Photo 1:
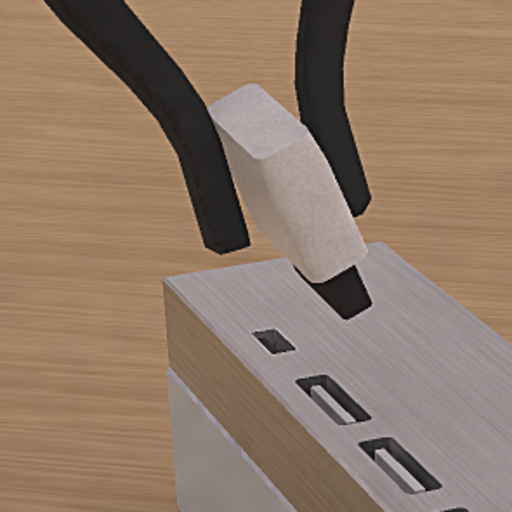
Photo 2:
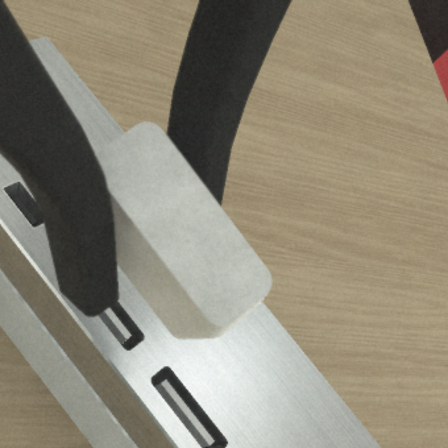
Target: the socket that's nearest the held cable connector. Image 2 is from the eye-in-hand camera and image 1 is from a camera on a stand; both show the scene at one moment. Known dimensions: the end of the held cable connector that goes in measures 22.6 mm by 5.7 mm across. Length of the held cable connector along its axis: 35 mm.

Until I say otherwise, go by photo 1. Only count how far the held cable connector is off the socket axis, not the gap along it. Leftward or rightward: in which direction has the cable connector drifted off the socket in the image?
Rightward
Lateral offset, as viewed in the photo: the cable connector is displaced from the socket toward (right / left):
Right
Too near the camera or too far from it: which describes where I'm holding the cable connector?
Too near the camera.
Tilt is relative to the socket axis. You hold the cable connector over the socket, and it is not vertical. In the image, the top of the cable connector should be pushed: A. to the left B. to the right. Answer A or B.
B
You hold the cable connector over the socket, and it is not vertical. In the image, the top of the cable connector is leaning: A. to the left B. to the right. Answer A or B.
A
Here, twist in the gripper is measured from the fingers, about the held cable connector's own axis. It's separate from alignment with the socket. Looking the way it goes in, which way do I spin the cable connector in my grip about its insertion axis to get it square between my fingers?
Clockwise
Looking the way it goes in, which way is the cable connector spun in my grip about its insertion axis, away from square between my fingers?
Counterclockwise
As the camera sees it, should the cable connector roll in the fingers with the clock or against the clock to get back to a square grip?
with the clock
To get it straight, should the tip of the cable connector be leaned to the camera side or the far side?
Lean it 13° to the camera side.
